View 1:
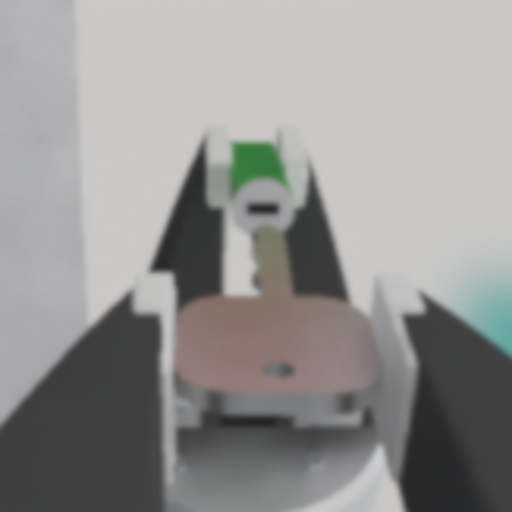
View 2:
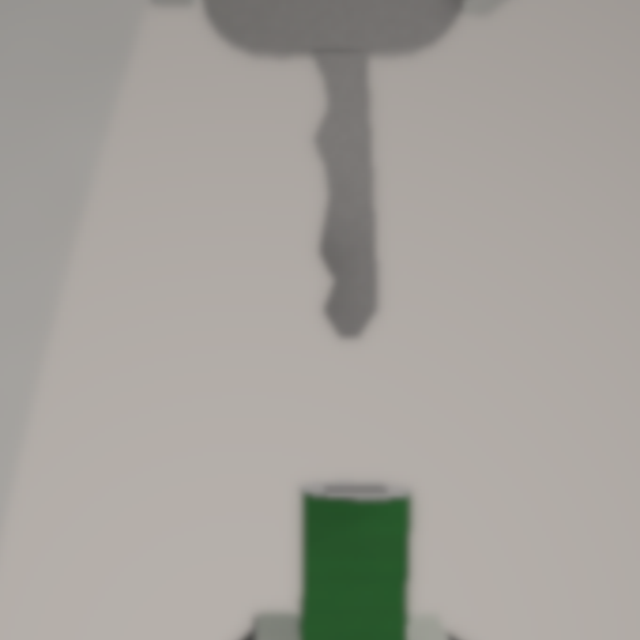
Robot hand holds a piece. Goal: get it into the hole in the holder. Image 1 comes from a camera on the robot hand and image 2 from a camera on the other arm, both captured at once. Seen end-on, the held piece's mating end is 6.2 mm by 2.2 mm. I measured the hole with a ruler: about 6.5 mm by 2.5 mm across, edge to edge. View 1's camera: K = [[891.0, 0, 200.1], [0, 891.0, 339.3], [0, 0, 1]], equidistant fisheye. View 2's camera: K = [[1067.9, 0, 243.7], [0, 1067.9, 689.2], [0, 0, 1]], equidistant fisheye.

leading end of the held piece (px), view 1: [265, 230]
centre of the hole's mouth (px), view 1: [263, 209]
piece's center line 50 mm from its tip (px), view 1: [278, 375]
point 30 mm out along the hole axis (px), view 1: [277, 268]
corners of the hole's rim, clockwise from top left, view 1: [246, 203], [280, 203], [279, 215], [246, 215]
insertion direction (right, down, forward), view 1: [-0.01, -0.45, 0.89]
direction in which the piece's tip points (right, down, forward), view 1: [0.03, -0.47, 0.88]
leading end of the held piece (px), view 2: [348, 338]
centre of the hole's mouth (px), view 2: [355, 489]
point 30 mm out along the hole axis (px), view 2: [359, 199]
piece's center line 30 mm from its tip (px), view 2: [335, 54]
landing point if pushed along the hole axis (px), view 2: [346, 487]
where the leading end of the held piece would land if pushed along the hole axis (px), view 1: [258, 203]

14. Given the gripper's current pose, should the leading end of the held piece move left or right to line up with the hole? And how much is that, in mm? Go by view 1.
right, 1 mm

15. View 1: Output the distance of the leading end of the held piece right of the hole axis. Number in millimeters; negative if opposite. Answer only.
-1

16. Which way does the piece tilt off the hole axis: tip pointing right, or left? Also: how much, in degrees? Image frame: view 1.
right, 3 degrees

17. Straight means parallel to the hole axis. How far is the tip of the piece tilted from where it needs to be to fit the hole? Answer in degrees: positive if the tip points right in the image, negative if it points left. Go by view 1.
+3°

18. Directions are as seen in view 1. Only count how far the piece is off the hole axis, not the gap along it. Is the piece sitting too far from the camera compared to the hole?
No
